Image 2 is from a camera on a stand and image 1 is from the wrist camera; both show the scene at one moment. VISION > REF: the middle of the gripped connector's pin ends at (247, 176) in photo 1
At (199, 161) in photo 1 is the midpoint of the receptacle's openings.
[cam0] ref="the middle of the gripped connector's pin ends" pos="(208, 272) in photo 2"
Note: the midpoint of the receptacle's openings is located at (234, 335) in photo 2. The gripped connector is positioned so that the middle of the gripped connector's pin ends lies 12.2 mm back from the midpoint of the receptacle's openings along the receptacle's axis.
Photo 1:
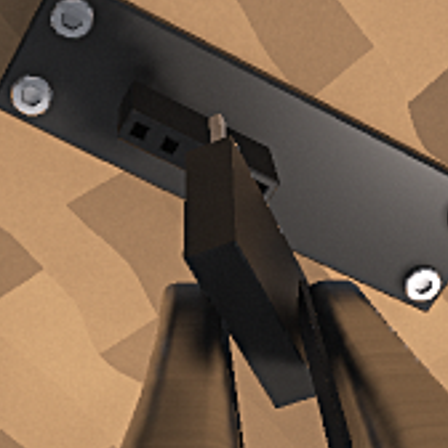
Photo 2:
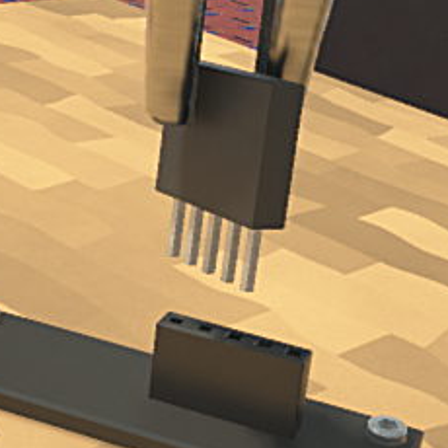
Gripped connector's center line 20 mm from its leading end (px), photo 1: (253, 268)
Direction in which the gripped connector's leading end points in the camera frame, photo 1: [0.05, -0.44, 0.90]
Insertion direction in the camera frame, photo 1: [0.00, -0.27, 0.96]
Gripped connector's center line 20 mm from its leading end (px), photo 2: (225, 145)
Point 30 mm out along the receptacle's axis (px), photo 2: (257, 161)
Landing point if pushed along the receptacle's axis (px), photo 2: (199, 342)
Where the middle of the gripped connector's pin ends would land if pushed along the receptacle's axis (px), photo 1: (240, 144)
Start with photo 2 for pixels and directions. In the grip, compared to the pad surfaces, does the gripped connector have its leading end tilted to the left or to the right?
Left
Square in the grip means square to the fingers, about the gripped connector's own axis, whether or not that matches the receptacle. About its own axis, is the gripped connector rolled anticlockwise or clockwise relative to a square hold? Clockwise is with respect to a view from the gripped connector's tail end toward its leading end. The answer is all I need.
Anticlockwise
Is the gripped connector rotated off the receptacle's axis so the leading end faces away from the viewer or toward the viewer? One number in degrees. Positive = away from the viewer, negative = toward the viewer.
-11
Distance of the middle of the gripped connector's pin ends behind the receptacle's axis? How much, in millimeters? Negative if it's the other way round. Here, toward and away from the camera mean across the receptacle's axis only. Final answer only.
-3.9
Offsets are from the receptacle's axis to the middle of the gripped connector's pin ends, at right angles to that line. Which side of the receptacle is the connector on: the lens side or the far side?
the lens side
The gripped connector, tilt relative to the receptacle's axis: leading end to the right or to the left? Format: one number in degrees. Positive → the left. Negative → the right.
1
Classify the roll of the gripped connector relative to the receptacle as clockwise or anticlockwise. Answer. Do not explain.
Clockwise
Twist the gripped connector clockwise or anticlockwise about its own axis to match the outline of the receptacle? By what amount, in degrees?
Anticlockwise, 36°
